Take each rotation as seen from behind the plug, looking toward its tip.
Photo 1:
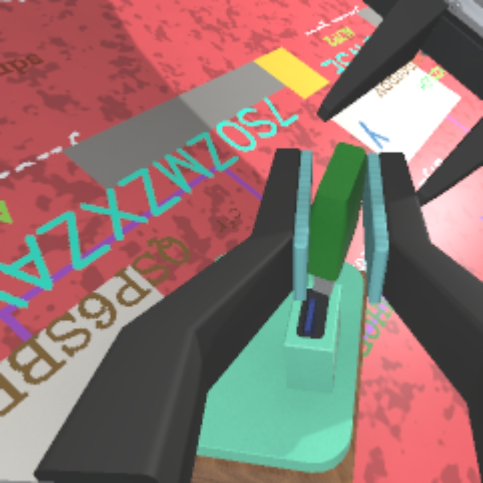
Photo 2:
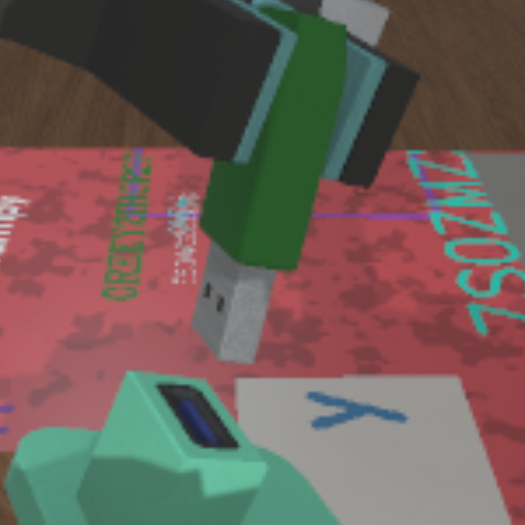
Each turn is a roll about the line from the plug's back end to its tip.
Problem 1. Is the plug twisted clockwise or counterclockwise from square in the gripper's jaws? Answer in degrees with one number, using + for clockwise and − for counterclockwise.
17
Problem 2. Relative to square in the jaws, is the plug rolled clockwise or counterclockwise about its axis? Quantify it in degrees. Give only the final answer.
clockwise, 17°
